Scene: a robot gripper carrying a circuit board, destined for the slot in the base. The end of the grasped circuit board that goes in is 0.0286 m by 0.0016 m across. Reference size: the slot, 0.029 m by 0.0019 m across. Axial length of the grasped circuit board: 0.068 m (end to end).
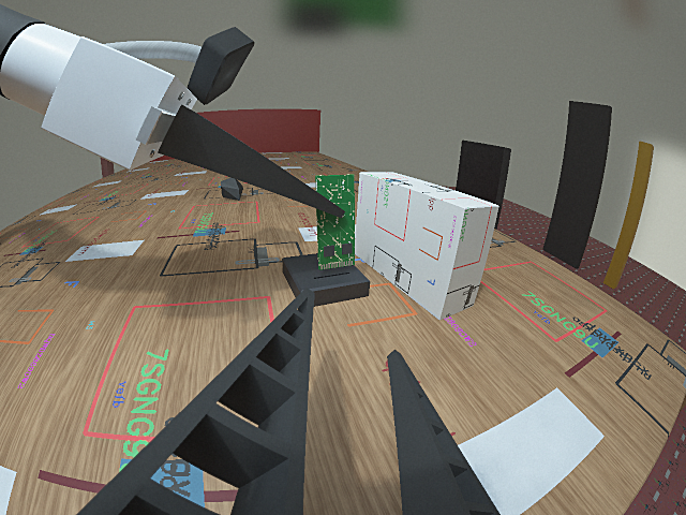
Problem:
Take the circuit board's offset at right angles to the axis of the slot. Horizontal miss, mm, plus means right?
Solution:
3.5 mm

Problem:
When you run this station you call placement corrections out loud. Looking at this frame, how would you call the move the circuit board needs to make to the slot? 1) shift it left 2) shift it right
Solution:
1

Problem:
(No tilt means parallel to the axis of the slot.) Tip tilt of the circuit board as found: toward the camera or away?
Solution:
As found, the tip is tilted 7° toward the camera.

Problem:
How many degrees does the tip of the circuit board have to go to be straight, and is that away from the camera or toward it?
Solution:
7°, away from the camera

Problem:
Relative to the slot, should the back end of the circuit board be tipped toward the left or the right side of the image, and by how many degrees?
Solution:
Toward the right side, 4 degrees

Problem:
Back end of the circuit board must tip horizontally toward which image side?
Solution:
Right

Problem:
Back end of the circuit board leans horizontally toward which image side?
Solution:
Left
